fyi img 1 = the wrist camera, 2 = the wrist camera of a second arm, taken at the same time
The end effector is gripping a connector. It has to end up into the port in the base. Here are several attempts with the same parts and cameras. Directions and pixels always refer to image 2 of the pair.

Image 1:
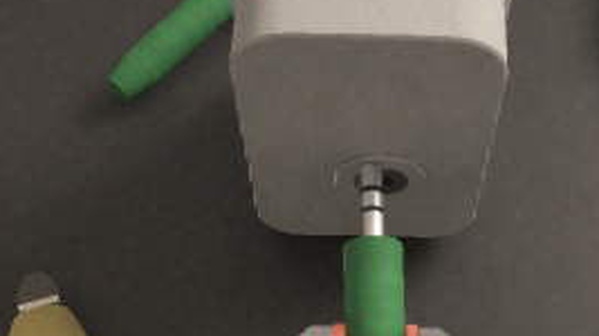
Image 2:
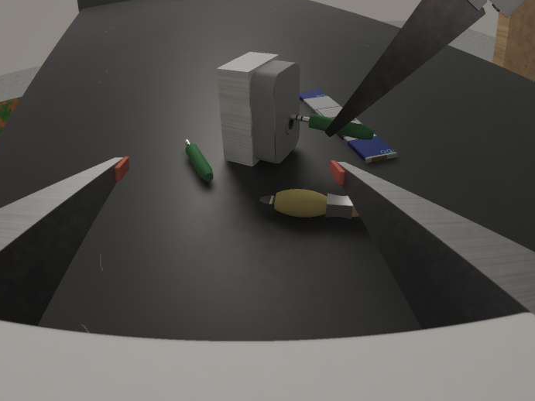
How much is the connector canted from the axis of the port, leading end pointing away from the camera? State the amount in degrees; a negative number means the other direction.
-3
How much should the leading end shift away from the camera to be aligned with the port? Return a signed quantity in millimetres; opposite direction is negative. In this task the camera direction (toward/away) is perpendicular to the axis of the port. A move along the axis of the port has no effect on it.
4.0
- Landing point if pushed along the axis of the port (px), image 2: [290, 116]

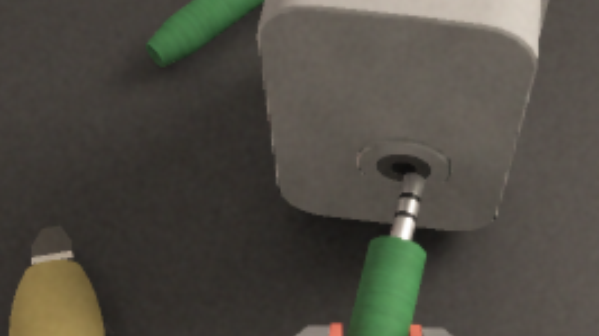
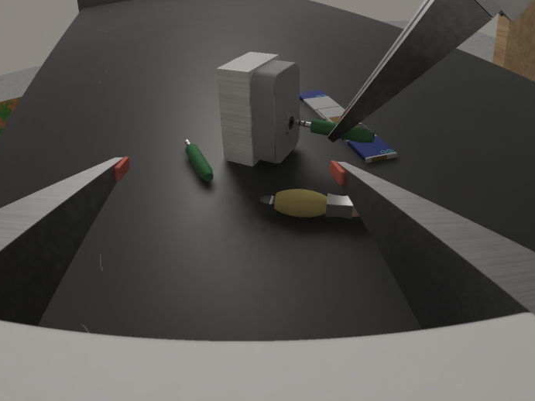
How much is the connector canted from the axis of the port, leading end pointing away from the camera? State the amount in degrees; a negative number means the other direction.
6
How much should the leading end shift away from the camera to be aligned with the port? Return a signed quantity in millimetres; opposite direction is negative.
-1.7
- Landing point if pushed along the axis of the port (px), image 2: [292, 121]

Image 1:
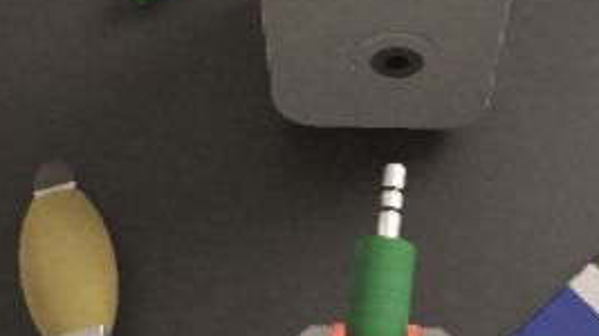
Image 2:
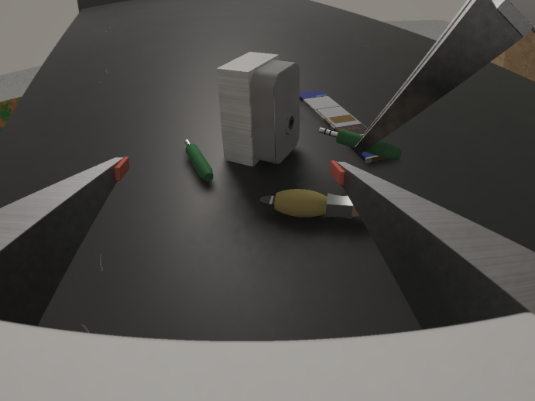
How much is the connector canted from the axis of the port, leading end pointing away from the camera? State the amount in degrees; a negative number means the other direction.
3
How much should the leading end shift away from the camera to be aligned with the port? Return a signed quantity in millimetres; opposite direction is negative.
-0.4
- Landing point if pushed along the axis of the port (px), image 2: [291, 124]

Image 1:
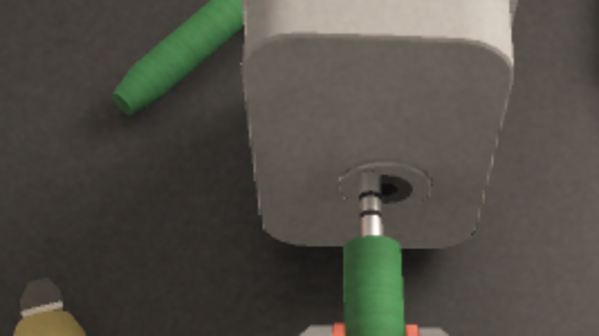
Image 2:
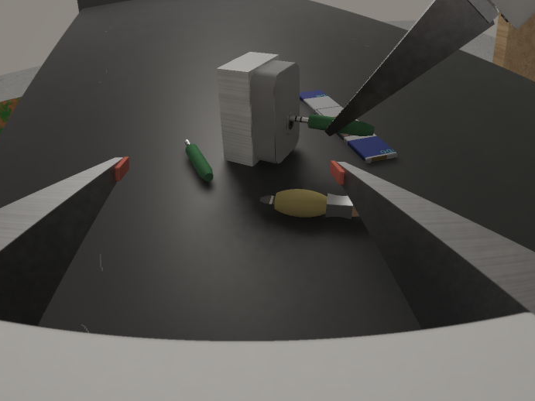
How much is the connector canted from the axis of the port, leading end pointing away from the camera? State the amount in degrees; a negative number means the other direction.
-2
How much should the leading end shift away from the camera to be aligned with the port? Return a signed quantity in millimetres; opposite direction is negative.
4.7
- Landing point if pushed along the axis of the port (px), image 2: [289, 117]

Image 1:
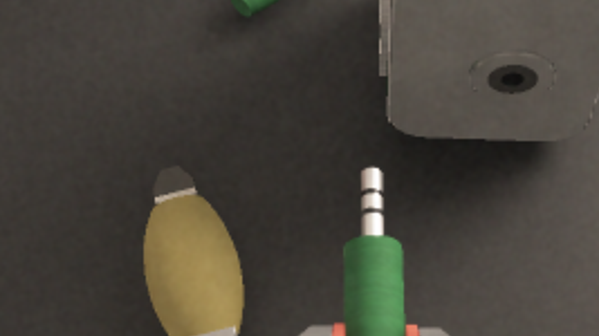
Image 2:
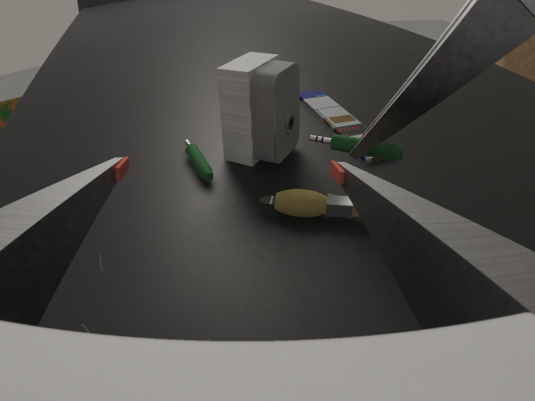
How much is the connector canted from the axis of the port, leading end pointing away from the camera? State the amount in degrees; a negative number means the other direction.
-1
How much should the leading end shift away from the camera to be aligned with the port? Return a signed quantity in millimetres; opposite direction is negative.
24.5
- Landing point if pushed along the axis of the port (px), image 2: [274, 130]

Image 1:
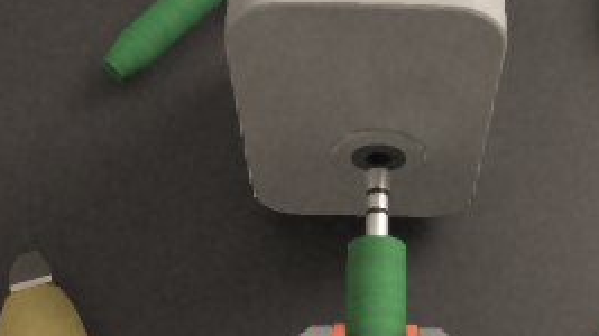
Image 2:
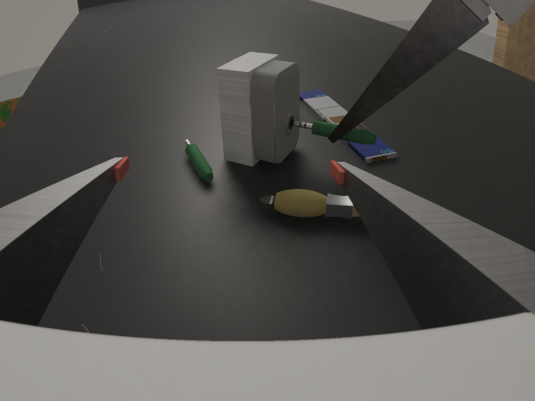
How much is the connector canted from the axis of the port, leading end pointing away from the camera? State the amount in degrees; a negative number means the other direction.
0
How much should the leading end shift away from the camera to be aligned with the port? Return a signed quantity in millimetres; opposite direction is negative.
0.0
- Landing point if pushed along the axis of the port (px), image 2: [291, 122]
